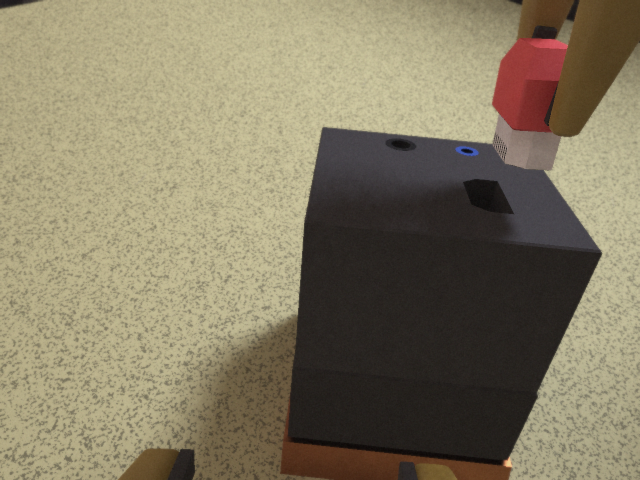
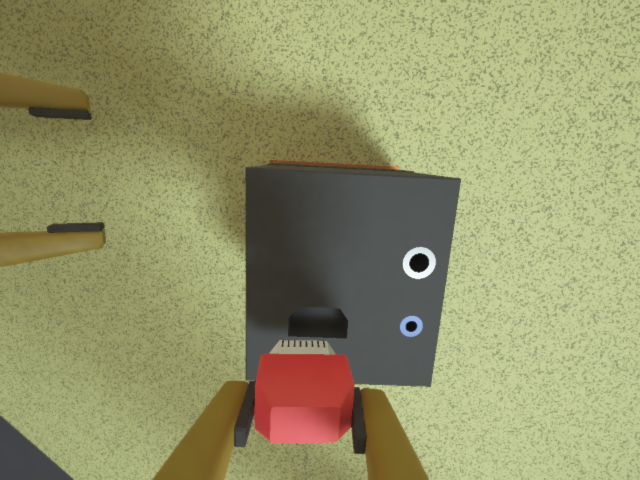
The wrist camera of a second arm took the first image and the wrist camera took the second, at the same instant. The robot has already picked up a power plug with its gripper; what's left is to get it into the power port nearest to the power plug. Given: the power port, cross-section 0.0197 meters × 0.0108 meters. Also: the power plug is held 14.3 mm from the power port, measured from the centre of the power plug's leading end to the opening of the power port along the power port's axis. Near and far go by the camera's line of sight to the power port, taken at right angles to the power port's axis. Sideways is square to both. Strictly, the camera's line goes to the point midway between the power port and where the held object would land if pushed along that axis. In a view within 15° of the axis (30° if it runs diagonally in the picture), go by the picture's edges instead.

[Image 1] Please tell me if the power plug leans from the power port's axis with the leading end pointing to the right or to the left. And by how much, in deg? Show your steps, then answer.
Leading end at [518, 155]
20 mm back along its center line: [538, 75]
If it were straight, that would be at [543, 76]
The difference has a component of 5.4 px to the left
At about 4.49 px/mm, that's 5.4 / 4.49 = 1.2 mm
Its tail end leans asin(1.2 / 20) = 3° that way, so its leading end points to the right
=> right, 3 degrees

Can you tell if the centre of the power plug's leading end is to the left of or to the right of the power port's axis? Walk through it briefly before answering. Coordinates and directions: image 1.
Leading end at [518, 155], power port at [486, 194]
Gap along the axis ≈ 14.3 mm
Pushed straight in, it lands at [503, 203]
Its miss has a component of 18.9 px to the right
Scale that way ≈ 3.79 px/mm
Offset = 18.9 / 3.79 = 5.0 mm
=> right

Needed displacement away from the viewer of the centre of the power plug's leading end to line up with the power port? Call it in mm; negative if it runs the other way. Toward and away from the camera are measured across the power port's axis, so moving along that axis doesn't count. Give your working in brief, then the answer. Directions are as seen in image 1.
Image 1: leading end at [518, 155], power port at [486, 194]
Image 2: leading end at [302, 356], power port at [318, 322]
Let g be the gap along the axis, d the offset away from image 1's camera, and s the offset to the right in image 1
s ≈ 5.0 mm
In image 1 it looks 11.6 mm out along the axis: 0.91 g + 0.42 d - 0.01 s = 11.6
In image 2 it looks -4.8 mm across the axis (right is positive): 0.92 d - 0.4 s = -4.8
Solving: g = 14.2 mm, d = -3.0 mm
=> +3.0

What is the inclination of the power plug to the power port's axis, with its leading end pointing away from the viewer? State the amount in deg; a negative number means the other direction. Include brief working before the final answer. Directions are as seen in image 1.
If it were straight, the power plug would be seen about 70° from end-on
It's seen about 72° from end-on
Its tail end leans 72 - 70 = 2° away from the viewer, so its leading end points toward the viewer
=> -2
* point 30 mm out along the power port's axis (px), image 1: [517, 87]
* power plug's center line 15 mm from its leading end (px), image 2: [303, 389]
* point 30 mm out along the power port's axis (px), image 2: [319, 380]
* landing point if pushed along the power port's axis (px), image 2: [304, 332]

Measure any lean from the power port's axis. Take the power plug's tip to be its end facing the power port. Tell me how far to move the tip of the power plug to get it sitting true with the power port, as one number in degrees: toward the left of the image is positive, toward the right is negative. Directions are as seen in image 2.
-3°

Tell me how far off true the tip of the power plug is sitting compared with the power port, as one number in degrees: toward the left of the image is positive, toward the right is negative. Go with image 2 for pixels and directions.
3°

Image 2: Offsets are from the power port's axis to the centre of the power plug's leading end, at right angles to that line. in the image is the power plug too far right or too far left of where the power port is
too far left

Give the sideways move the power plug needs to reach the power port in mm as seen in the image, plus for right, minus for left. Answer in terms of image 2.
+4.7 mm
